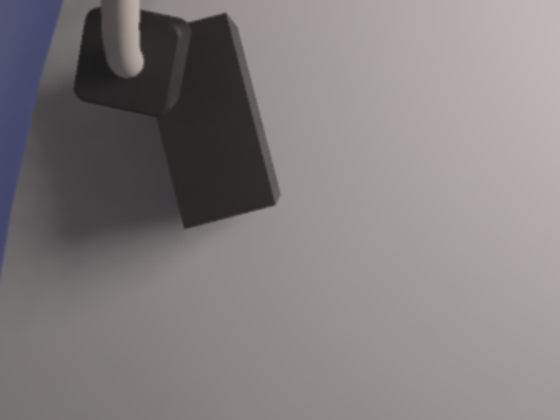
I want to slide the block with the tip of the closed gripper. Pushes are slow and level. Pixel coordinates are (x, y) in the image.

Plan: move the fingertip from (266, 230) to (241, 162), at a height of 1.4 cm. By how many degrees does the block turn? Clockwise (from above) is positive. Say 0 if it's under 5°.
0
